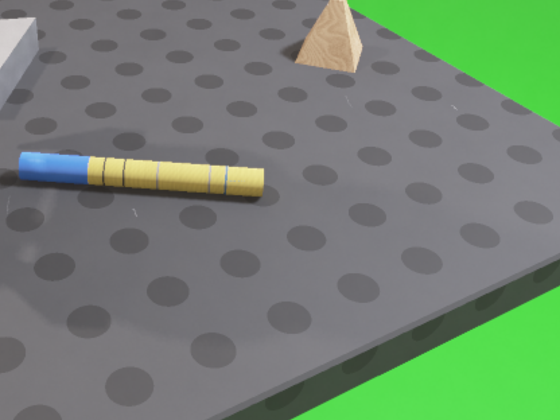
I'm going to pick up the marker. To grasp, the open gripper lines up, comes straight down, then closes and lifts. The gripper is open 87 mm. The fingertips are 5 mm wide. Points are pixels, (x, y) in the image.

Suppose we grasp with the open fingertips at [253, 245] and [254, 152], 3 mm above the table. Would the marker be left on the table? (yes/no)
no
